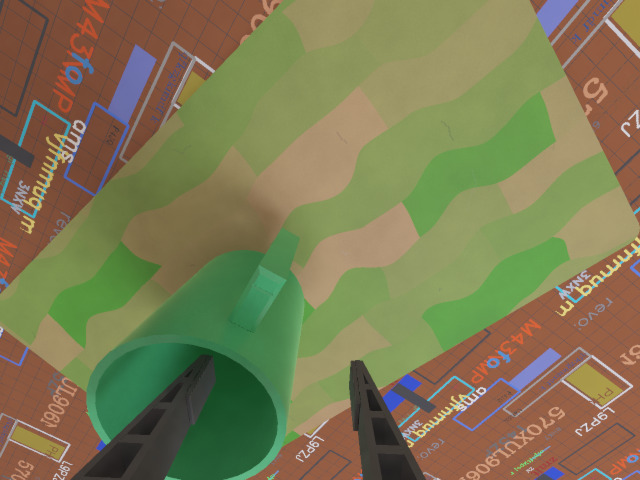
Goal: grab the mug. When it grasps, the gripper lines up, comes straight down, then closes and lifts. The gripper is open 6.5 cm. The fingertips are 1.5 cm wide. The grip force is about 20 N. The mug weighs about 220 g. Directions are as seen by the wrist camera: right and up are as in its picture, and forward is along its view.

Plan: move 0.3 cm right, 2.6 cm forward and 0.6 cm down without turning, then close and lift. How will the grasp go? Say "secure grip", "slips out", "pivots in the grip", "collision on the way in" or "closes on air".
secure grip

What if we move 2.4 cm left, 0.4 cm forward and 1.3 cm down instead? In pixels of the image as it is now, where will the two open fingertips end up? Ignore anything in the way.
(169, 389) and (300, 394)

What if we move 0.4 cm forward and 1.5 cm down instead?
(218, 393) and (348, 399)

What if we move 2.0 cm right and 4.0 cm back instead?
(226, 424) and (422, 432)

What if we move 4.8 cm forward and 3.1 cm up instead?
(243, 286) and (341, 290)
